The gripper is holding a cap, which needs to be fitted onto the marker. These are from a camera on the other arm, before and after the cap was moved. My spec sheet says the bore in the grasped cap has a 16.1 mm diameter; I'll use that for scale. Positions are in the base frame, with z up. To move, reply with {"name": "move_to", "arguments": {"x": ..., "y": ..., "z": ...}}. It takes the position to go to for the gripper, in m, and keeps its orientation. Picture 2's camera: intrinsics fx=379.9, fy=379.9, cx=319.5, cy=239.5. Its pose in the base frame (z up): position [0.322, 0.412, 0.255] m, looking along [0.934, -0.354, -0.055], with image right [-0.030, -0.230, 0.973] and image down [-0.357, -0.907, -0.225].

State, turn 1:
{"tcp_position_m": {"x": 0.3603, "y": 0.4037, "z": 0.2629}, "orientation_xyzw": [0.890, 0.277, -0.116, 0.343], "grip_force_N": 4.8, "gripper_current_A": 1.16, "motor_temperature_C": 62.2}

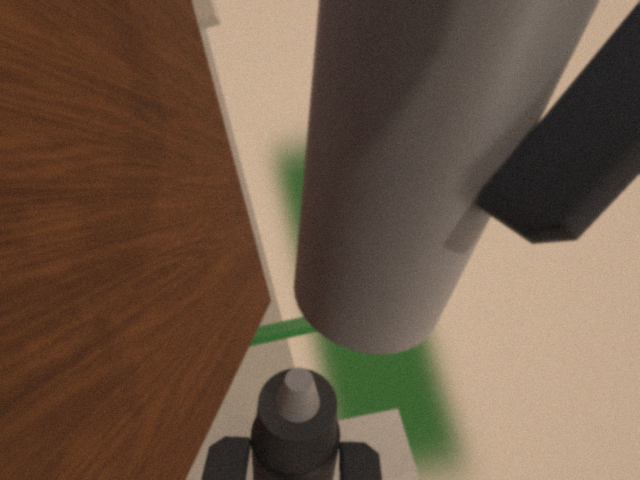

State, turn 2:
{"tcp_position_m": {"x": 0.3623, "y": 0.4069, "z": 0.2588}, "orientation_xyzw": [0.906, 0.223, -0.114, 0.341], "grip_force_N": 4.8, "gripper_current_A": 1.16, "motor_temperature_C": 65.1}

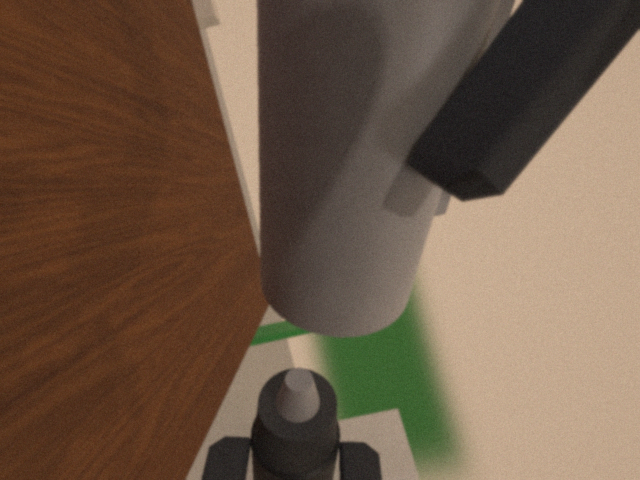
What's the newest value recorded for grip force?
4.8 N
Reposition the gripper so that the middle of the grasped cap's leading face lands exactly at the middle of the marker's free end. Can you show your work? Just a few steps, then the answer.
Now at {"x": 0.3623, "y": 0.4069, "z": 0.2588}
Move by {"x": 0.0023, "y": -0.0168, "z": -0.0093}
x: 0.3623 + 0.0023 = 0.3646
y: 0.4069 - 0.0168 = 0.3901
z: 0.2588 - 0.0093 = 0.2495
So: {"name": "move_to", "arguments": {"x": 0.3646, "y": 0.3901, "z": 0.2495}}
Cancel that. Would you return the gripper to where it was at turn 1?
{"name": "move_to", "arguments": {"x": 0.3603, "y": 0.4037, "z": 0.2629}}
